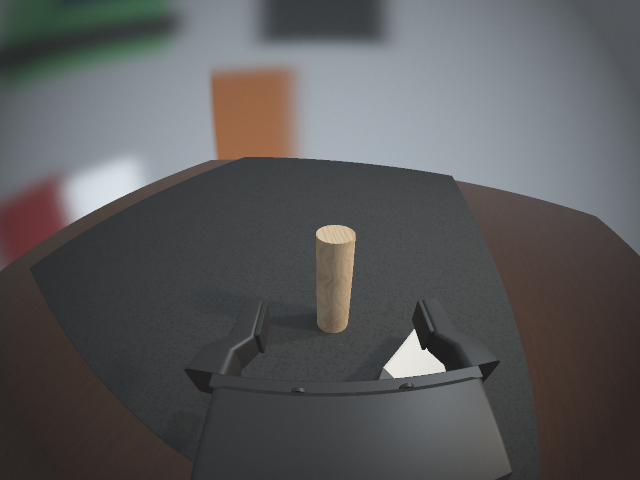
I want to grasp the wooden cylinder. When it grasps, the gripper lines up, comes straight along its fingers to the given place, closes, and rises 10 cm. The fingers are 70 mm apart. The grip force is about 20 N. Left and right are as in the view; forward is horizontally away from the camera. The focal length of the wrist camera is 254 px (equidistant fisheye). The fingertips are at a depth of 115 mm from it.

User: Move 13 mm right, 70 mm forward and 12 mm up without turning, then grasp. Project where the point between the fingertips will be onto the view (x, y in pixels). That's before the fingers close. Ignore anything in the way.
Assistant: (355, 223)

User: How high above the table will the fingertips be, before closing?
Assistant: 105 mm

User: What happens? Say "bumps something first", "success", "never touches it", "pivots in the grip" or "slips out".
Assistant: never touches it
